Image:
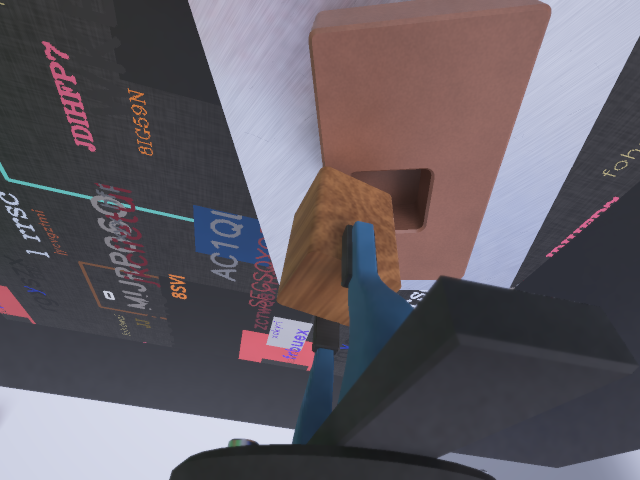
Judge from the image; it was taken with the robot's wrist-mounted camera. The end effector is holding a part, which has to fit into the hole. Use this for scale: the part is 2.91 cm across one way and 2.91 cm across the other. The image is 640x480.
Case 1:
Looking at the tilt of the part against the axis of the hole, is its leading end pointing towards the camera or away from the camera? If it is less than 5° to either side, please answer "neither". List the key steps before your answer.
If it were straight, the part would be seen about 39° from end-on
It's seen about 40° from end-on
Its tail end leans 40 - 39 = 1° away from the camera, so its leading end points towards the camera
Answer: neither
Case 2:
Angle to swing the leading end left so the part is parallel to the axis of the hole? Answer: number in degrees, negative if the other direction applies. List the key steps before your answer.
Leading end at (340, 208)
30 mm back along its center line: (337, 269)
If it were straight, that would be at (338, 268)
The difference has a component of 1.7 px left
At about 3.13 px/mm, that's 1.7 / 3.13 = 0.5 mm
Its tail end leans asin(0.5 / 30) = 1° that way, so its leading end points right
Answer: 1
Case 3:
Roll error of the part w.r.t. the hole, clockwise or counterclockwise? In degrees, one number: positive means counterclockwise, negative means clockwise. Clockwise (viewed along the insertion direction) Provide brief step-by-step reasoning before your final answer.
Across its leading end, its midline runs from (306, 193) to (373, 222)
Matched to the hole, that would run from (303, 209) to (379, 207)
So it's rolled about 31° clockwise
Answer: -31
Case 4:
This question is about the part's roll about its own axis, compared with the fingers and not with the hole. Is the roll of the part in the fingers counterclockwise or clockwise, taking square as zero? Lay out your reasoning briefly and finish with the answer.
Across its leading end, its midline runs from (306, 193) to (373, 222)
Square in the fingers, that would run from (303, 199) to (376, 216)
So it's rolled about 13° clockwise
Answer: clockwise
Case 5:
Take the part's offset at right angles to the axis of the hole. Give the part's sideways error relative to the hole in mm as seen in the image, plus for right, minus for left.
-18.2 mm
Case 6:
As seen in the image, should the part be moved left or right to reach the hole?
Right
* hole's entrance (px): (388, 204)
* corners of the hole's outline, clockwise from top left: (348, 174), (433, 169), (422, 230), (351, 233)
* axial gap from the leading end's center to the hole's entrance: 2.9 mm
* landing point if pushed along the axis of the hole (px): (340, 203)
